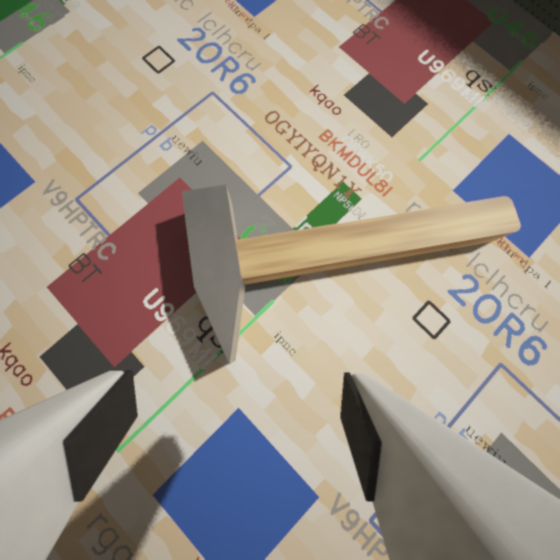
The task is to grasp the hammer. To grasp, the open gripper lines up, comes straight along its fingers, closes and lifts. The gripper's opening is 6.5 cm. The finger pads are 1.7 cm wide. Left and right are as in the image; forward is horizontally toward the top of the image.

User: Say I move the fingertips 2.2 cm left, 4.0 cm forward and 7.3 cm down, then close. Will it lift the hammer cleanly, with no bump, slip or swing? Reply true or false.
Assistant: true

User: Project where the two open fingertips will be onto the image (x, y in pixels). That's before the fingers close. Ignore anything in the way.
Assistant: (161, 296) and (272, 298)

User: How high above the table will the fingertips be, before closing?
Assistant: 1.4 cm
